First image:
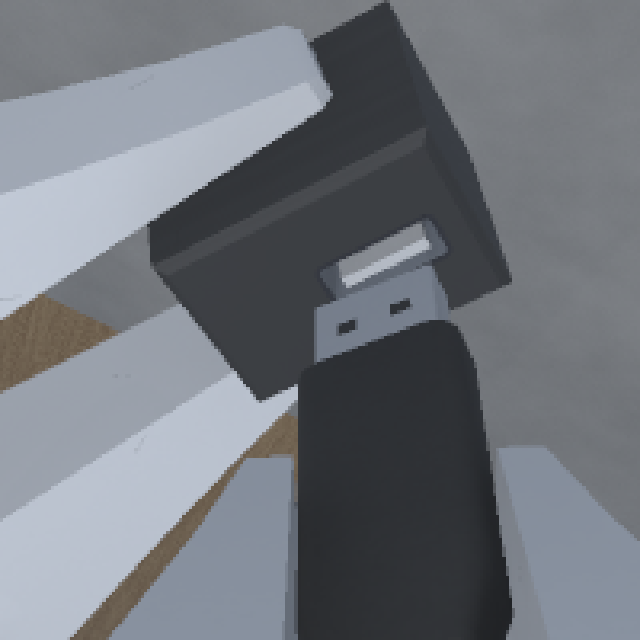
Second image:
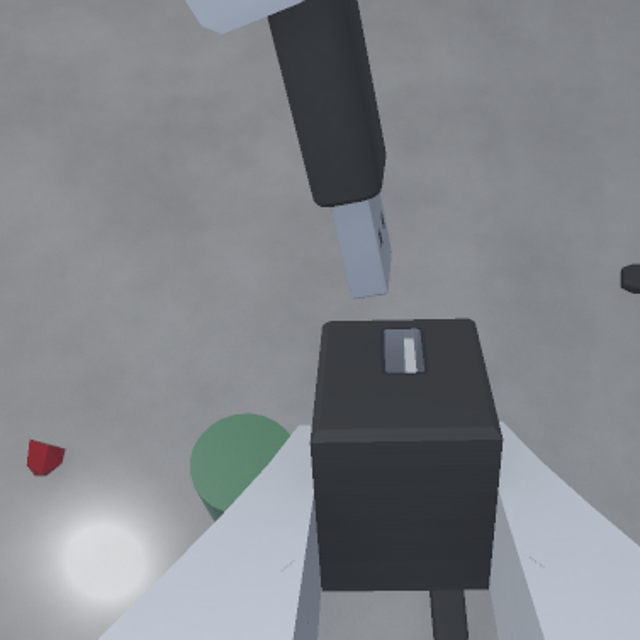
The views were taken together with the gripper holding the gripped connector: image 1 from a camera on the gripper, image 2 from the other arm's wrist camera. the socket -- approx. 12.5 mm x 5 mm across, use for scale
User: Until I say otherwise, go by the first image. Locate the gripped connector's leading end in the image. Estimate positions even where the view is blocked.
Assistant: x=381, y=303
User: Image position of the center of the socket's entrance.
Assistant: x=383, y=261
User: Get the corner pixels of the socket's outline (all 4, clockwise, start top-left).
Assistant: x=317, y=272, x=428, y=217, x=449, y=251, x=340, y=304
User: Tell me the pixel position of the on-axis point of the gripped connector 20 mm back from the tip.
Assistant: x=390, y=426
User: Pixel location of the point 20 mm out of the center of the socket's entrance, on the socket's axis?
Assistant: x=416, y=394
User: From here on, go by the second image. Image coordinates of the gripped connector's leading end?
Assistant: x=372, y=275
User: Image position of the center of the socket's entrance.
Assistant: x=403, y=349
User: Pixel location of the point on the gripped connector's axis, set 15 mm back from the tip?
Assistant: x=346, y=155
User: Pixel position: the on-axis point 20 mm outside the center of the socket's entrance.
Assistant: x=404, y=198
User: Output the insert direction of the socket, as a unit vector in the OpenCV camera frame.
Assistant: [0.03, 0.80, 0.60]
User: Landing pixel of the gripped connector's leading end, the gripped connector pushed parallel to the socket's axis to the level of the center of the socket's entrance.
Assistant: x=374, y=351
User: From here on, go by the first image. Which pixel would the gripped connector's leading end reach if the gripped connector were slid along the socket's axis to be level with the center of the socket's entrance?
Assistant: x=364, y=236
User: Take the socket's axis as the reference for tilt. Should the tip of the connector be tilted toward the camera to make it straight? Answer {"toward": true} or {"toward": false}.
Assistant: {"toward": true}
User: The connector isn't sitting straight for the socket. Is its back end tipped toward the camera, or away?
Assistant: Toward
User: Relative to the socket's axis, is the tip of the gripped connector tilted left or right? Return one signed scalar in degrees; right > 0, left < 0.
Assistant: 5
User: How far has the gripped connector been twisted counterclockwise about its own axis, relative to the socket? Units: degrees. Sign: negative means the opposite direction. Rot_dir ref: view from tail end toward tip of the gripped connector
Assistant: -4
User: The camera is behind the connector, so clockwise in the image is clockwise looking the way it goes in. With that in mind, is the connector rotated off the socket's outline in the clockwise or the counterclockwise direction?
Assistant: It's rotated off in the clockwise direction.
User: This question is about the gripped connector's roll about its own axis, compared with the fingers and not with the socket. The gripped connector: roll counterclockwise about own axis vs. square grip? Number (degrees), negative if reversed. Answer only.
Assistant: 22
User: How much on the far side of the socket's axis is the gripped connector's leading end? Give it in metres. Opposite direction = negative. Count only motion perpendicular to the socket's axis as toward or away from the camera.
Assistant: -0.0037
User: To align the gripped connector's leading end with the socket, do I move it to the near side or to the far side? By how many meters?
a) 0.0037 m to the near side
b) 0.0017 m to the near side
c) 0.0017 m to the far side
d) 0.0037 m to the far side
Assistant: d
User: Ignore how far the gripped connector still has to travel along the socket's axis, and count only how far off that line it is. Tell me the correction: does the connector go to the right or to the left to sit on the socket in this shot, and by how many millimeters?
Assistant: To the right, 1.2 millimeters
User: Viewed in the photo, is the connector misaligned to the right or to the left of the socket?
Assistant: Left
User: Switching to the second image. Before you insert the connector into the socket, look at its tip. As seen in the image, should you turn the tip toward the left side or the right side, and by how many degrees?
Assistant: The left side, 11 degrees
